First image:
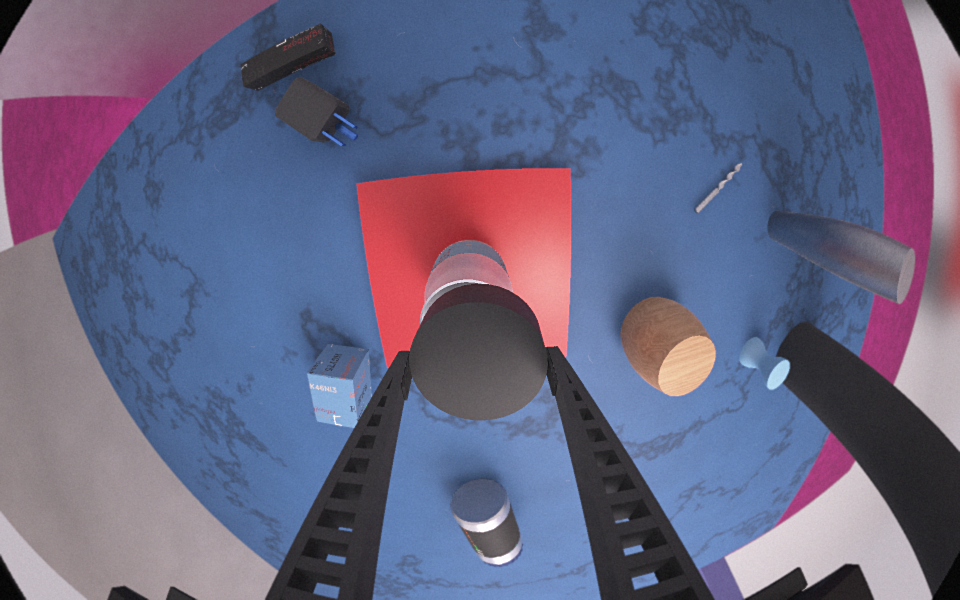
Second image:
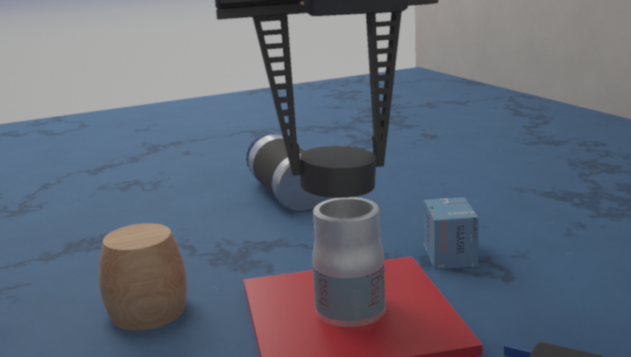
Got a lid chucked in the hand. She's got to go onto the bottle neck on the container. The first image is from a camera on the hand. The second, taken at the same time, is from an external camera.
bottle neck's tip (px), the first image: (467, 326)
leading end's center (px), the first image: (480, 341)
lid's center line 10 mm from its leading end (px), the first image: (479, 354)
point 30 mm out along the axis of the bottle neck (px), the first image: (466, 363)
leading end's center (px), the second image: (337, 185)
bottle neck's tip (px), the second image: (346, 208)
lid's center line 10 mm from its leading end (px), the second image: (337, 170)
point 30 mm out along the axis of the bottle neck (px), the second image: (344, 164)
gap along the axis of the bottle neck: 17 mm
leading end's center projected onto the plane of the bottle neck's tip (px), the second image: (338, 209)
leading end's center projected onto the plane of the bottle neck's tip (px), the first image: (479, 323)
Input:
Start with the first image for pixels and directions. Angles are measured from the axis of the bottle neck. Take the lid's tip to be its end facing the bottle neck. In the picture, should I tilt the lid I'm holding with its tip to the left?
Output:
Yes
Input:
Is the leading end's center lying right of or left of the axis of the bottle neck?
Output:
right
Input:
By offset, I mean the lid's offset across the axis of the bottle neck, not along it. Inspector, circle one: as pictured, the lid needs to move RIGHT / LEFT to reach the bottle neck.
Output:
Left
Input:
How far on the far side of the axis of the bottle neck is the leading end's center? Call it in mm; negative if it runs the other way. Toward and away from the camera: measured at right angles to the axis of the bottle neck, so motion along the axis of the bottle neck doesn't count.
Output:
-2
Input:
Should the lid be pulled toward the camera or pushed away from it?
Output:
pushed
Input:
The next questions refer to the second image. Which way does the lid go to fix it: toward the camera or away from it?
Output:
Away from the camera, 2 mm.
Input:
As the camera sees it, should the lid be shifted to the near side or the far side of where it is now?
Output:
the far side
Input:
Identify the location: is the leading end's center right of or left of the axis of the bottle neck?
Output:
left
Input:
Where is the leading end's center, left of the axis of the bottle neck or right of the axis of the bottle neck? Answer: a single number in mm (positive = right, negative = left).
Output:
-5
